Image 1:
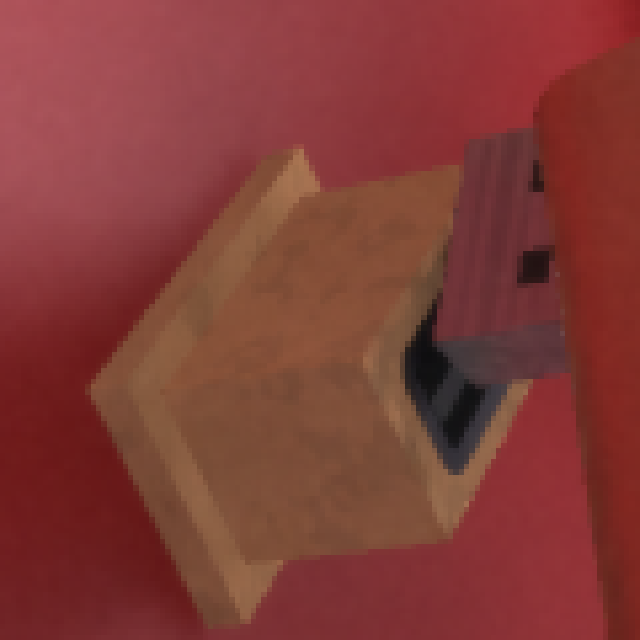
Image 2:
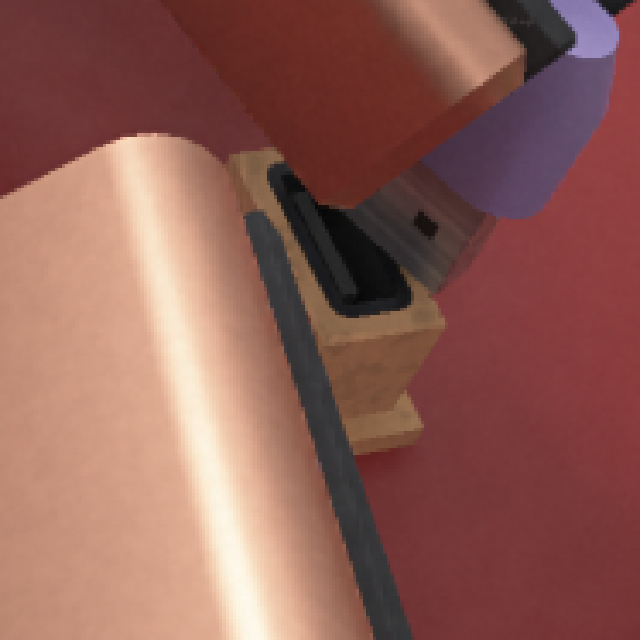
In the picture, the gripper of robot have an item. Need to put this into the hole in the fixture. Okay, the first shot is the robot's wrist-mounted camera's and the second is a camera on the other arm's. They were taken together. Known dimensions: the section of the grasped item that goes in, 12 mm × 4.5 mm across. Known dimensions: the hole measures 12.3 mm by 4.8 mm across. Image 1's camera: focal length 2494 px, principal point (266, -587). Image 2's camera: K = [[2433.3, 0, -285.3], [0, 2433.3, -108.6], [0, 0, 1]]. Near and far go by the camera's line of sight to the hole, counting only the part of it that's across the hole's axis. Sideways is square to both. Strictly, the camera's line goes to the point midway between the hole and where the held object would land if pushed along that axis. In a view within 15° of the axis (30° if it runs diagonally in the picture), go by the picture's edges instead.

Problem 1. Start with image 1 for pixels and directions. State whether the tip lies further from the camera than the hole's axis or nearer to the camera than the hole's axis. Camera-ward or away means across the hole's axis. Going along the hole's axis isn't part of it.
Nearer
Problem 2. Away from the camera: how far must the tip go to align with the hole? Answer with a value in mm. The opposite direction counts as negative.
+1
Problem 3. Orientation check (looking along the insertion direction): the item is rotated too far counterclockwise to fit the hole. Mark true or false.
True
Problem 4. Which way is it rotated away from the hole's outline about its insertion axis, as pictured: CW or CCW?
CCW
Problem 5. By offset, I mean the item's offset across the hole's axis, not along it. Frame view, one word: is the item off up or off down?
up
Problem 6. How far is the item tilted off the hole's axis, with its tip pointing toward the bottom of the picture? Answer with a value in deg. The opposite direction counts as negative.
0
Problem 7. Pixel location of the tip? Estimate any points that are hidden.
(469, 260)
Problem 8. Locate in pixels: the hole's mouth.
(475, 338)
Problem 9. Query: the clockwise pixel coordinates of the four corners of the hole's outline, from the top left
(496, 230), (532, 307), (452, 454), (412, 372)
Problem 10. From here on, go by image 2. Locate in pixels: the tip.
(391, 229)
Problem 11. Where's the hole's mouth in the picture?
(338, 234)
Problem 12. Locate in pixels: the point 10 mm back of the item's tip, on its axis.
(436, 153)
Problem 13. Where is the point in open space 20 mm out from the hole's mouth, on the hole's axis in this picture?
(427, 76)
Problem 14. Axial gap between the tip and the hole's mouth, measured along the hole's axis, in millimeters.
1 mm
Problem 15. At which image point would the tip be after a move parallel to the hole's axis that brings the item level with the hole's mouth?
(387, 238)
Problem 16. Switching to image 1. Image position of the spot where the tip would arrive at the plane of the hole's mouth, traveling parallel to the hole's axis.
(451, 264)
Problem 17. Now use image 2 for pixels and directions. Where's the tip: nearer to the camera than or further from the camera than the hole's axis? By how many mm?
Further, 2 mm
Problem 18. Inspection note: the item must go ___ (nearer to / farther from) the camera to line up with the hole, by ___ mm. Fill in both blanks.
Nearer to, 2 mm
